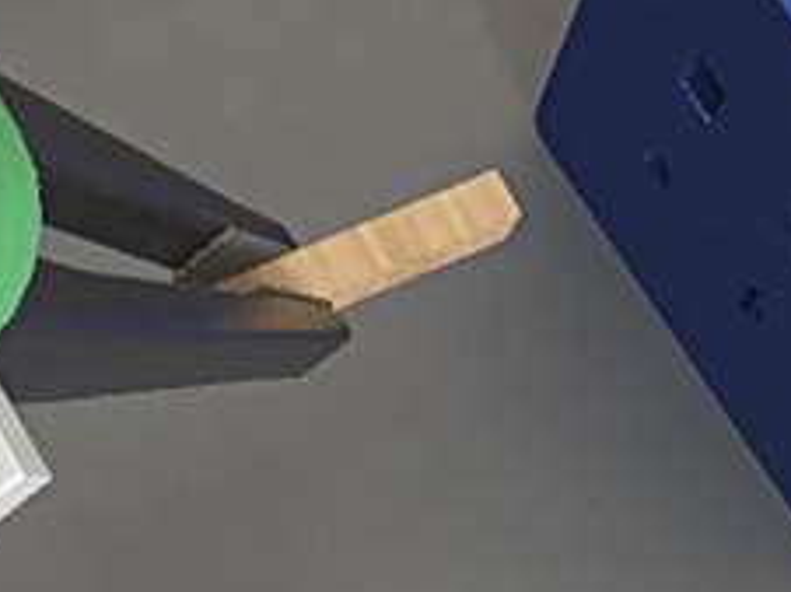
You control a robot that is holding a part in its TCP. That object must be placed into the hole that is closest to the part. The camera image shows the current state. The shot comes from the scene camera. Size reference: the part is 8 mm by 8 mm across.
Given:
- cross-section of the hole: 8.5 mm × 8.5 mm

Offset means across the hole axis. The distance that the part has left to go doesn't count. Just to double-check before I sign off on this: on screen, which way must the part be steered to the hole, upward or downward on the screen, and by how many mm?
Upward, 1.7 mm

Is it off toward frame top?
No

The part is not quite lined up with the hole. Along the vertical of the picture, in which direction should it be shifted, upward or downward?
Upward

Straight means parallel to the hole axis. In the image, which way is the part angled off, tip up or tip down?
Tip down

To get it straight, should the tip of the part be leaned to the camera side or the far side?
Lean it 5° to the camera side.

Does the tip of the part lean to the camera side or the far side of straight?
It leans to the far side, by 5°.
